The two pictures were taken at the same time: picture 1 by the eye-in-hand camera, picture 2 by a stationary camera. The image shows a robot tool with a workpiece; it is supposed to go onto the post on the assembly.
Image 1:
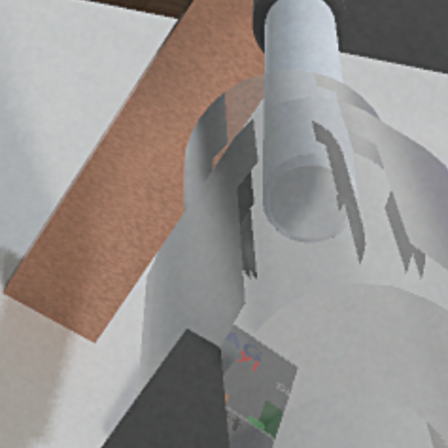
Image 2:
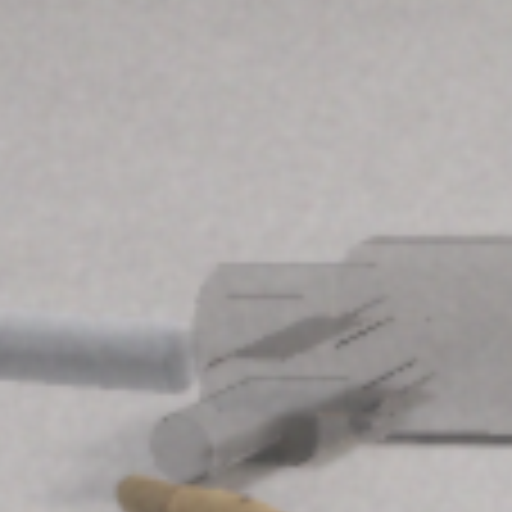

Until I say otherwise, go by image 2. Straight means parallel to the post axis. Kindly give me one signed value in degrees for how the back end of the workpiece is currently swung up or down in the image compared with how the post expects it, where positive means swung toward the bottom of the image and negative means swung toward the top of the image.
-4°
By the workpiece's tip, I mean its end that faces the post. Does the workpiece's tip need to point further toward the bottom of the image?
No
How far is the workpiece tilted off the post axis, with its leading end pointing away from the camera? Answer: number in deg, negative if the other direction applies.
0
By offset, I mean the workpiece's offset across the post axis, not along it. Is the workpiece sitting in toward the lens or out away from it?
in
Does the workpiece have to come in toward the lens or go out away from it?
out
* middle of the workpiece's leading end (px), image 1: (289, 169)
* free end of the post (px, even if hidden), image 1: (310, 202)
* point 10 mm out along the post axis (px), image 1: (313, 250)
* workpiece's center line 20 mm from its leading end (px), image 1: (305, 268)
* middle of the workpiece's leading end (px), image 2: (225, 338)
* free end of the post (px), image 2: (186, 358)
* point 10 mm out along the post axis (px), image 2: (265, 364)
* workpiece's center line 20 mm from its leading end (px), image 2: (387, 339)
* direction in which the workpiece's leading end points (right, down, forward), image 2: [-0.92, -0.01, 0.39]
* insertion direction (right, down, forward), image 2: [-0.92, -0.07, 0.39]
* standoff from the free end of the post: 0.77 cm
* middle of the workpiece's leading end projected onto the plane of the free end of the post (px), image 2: (164, 333)
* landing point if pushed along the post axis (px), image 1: (288, 136)
